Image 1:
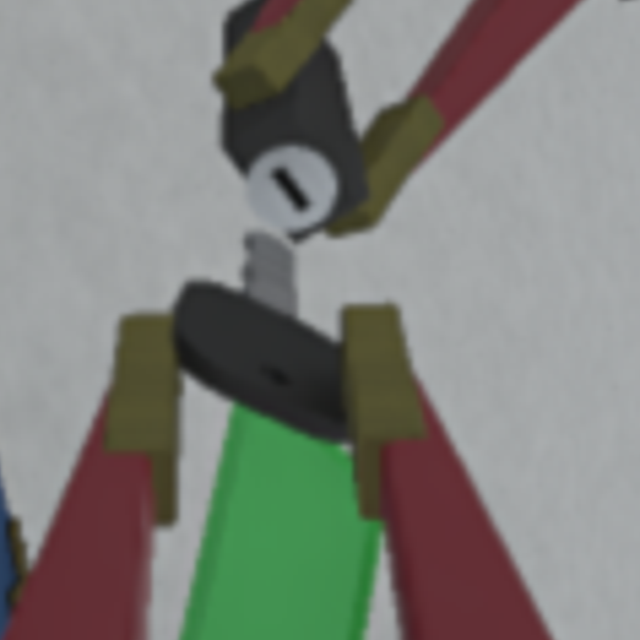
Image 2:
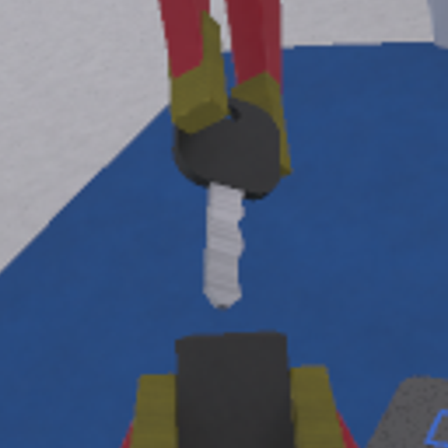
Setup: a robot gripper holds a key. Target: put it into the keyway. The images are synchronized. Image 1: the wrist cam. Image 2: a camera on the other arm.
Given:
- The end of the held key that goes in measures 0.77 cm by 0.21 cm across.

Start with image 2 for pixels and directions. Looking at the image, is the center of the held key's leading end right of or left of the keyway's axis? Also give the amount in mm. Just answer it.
0.3 mm left

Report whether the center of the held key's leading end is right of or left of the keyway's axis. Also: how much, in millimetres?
0.3 mm left

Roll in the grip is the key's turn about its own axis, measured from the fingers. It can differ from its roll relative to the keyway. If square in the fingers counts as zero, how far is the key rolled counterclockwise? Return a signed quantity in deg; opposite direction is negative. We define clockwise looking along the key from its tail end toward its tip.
-30

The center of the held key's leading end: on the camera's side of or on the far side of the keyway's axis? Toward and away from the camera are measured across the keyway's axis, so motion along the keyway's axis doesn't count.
far side

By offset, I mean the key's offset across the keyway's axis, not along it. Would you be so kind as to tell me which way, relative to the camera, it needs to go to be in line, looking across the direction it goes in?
Toward the camera

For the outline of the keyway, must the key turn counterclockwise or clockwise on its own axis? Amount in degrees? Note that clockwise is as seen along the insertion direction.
28° clockwise

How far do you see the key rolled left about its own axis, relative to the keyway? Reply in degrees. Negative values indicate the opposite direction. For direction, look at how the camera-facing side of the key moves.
-28

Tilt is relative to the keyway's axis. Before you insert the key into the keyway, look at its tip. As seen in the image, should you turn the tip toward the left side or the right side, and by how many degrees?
The right side, 4 degrees

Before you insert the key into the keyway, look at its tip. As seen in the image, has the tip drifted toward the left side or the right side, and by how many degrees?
The left side, 4 degrees

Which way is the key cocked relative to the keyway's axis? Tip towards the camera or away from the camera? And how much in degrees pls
2° away

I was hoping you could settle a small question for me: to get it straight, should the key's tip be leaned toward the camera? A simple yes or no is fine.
Yes
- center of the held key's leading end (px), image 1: (267, 240)
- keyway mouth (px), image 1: (290, 189)
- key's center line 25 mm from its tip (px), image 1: (268, 306)
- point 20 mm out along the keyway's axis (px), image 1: (295, 243)
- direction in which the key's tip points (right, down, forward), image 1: [0.00, -0.37, 0.93]
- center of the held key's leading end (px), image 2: (222, 307)
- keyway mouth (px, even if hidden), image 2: (226, 350)
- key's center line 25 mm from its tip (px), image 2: (226, 204)
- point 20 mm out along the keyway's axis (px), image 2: (221, 261)
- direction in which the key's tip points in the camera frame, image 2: [-0.03, 0.90, -0.42]
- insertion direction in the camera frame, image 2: [0.04, 0.89, -0.45]
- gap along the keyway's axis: 12.1 mm
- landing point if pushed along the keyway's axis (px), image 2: (225, 361)
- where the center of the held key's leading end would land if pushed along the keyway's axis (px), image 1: (266, 207)
